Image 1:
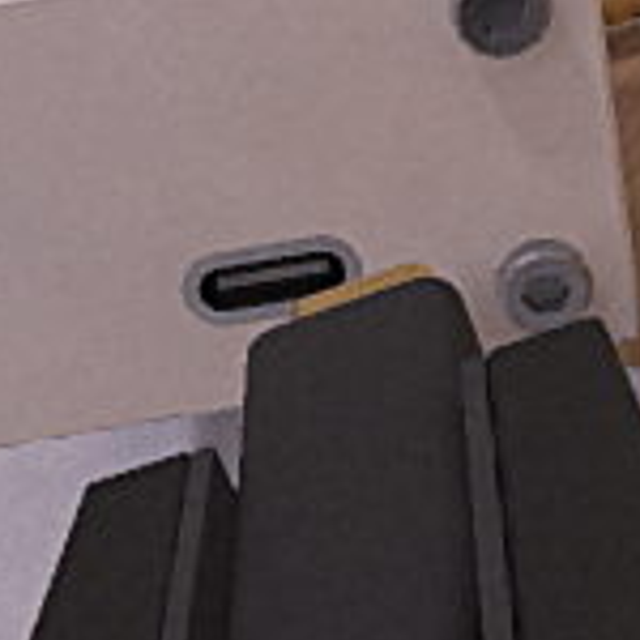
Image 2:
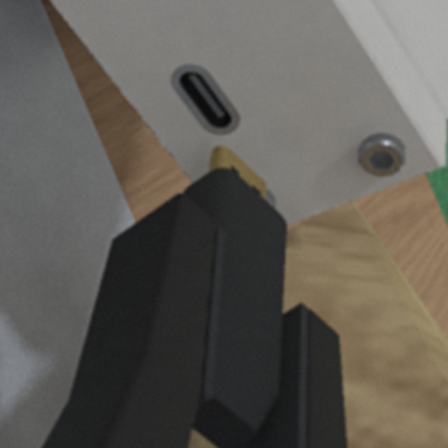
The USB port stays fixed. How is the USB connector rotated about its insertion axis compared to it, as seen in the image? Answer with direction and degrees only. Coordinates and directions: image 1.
counterclockwise 10 degrees
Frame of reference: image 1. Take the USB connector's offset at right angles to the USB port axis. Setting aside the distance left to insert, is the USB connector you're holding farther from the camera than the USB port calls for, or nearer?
Nearer
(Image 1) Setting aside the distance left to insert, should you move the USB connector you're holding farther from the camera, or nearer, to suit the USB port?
Farther
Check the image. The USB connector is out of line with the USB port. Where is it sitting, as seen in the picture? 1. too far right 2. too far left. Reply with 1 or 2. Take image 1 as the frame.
1
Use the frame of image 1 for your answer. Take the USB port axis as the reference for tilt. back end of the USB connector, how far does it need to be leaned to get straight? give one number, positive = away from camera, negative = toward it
+4°
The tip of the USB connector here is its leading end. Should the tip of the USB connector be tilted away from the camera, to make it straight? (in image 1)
No
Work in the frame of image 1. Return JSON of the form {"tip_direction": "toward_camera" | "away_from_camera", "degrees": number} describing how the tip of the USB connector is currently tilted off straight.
{"tip_direction": "away_from_camera", "degrees": 4}
